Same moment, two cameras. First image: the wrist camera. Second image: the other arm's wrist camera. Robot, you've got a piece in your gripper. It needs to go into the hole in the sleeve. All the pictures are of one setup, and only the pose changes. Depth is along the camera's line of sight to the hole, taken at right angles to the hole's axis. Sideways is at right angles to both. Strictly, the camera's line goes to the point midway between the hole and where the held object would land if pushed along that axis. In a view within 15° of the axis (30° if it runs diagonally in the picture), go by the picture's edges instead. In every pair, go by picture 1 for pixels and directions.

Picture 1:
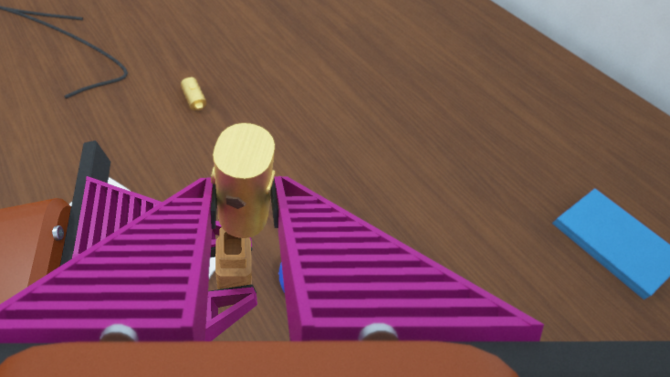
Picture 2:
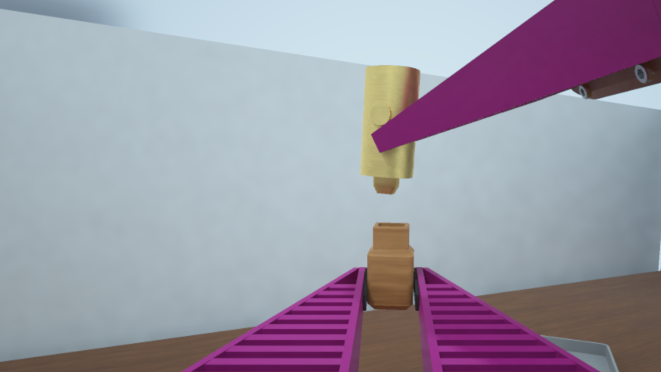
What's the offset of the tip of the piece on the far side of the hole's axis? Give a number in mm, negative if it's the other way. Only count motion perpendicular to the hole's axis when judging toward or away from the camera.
2

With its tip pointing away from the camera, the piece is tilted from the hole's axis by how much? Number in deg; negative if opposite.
3

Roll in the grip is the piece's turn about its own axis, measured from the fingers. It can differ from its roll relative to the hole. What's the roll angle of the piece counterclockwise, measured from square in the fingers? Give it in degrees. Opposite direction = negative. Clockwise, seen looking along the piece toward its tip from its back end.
-17

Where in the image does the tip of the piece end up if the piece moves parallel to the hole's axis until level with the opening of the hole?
[244, 236]

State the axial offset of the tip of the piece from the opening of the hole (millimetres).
9 mm

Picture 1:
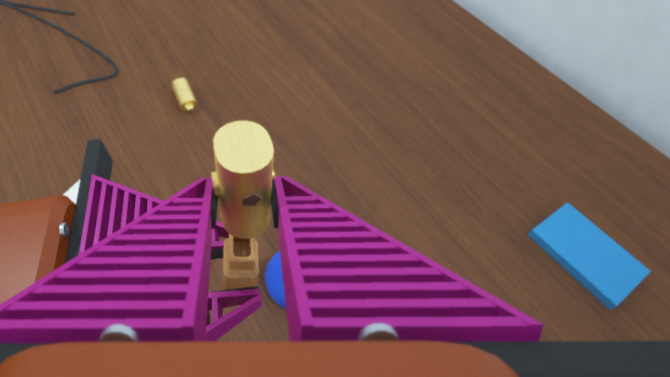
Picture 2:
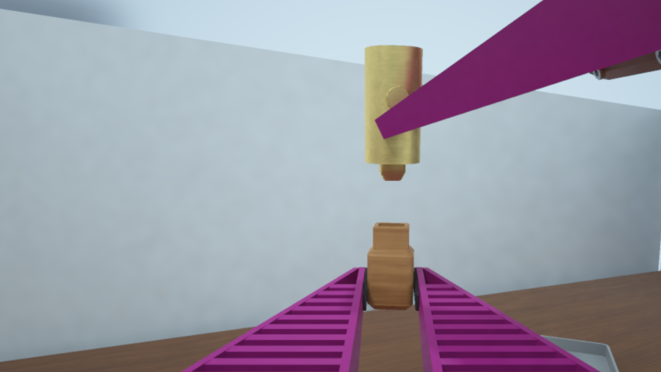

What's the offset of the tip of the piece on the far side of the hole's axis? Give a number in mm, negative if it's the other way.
0

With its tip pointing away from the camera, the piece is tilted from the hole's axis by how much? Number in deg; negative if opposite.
0

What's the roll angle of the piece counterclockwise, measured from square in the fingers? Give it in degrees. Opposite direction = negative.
12

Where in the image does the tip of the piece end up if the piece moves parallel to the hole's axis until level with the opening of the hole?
[242, 244]

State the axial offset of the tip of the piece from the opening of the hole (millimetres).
13 mm

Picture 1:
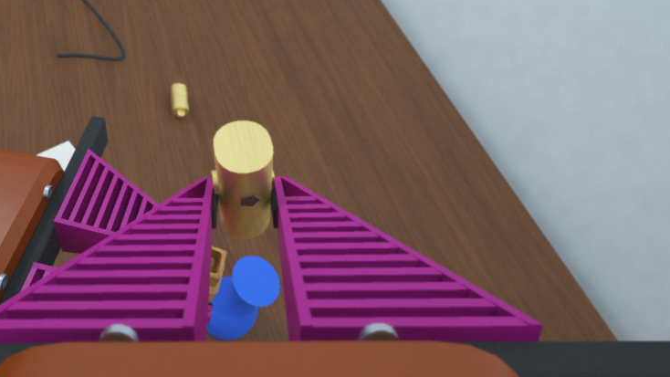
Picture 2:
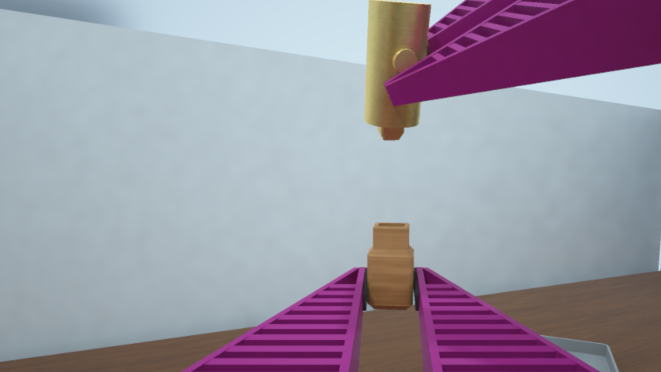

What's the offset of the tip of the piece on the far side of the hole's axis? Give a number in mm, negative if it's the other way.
1

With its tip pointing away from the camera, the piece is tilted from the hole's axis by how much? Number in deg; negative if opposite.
9

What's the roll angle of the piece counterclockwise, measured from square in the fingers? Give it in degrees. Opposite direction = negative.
9

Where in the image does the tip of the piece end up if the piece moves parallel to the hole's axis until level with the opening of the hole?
[220, 261]

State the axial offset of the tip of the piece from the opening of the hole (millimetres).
24 mm

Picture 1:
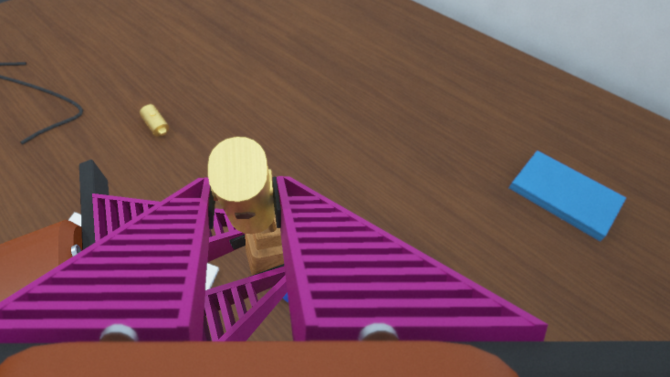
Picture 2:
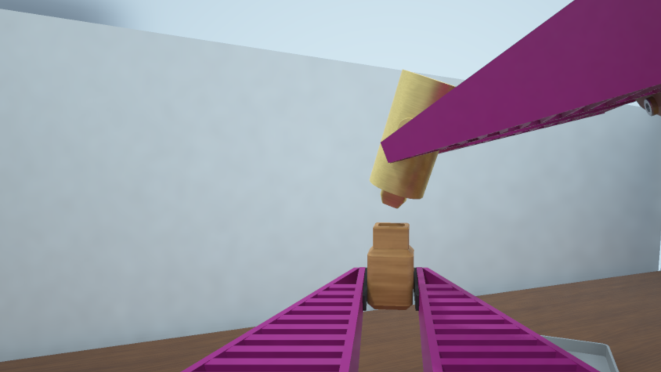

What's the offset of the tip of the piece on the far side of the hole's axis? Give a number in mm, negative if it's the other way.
-1

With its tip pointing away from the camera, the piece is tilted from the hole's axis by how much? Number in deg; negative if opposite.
19

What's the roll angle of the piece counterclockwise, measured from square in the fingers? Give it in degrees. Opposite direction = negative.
1

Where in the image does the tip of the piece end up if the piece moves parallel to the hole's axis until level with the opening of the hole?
[253, 224]

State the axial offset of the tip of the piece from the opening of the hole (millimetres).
6 mm

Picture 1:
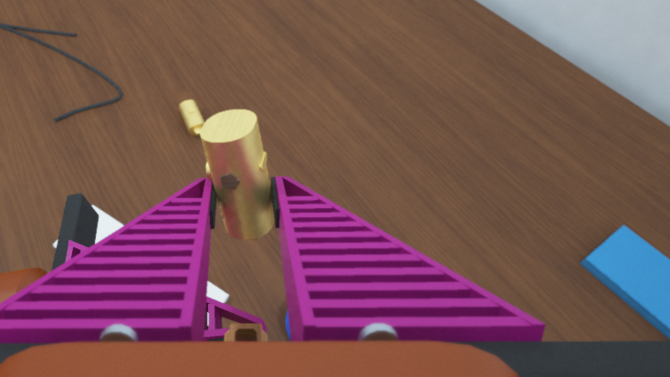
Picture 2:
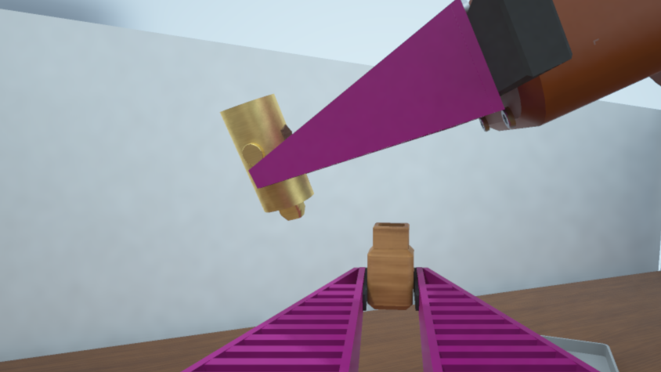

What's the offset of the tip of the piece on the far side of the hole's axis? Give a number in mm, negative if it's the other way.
28

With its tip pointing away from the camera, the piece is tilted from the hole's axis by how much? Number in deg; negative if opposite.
-18

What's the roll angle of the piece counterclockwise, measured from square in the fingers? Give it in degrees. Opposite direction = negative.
-13

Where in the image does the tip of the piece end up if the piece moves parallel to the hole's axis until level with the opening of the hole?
[253, 235]

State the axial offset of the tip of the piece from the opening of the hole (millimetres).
1 mm
